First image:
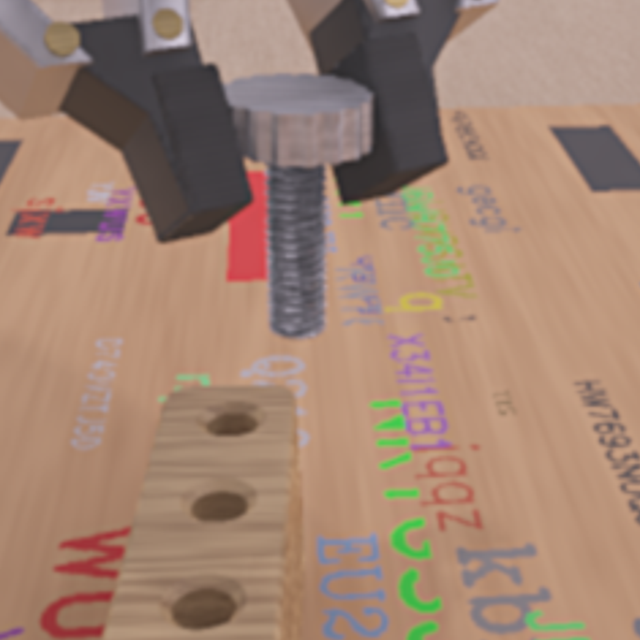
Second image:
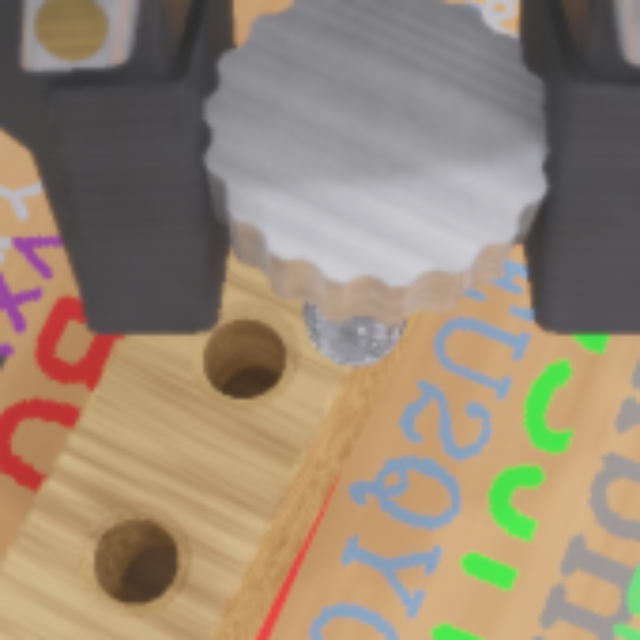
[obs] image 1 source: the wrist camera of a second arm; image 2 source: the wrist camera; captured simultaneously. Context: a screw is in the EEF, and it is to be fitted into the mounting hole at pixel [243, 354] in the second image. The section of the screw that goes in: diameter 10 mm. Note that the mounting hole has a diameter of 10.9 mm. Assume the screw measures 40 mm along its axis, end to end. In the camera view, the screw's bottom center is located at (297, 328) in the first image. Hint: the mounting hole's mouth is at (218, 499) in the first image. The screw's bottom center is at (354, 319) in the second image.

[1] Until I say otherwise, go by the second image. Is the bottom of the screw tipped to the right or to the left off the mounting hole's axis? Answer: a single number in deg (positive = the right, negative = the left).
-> -2
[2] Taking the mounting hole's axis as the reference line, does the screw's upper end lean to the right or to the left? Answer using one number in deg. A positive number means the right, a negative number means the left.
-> 2
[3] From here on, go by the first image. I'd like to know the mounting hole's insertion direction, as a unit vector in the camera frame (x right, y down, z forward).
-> [-0.01, 0.84, 0.54]
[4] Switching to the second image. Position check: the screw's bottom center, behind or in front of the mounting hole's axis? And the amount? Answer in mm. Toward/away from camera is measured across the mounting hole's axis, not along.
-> In front, 10.2 mm
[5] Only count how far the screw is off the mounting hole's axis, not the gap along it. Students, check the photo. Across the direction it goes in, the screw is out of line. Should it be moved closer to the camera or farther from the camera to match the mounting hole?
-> Farther
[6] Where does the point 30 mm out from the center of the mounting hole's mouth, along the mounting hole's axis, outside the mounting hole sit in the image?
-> (220, 265)
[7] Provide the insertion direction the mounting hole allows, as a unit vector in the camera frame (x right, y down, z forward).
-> [-0.02, 0.21, 0.98]
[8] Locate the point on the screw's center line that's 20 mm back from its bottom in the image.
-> (365, 237)
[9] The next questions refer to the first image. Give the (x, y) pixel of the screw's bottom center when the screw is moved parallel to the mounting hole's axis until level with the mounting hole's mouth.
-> (305, 502)
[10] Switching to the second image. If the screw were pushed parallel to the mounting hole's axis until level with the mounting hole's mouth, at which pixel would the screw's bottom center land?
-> (352, 418)
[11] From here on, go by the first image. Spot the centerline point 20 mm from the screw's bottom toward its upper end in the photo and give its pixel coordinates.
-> (296, 216)
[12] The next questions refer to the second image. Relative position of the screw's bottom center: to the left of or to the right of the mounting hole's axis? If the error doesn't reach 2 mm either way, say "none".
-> Right
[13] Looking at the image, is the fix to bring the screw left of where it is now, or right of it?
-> The fix is to bring it left.
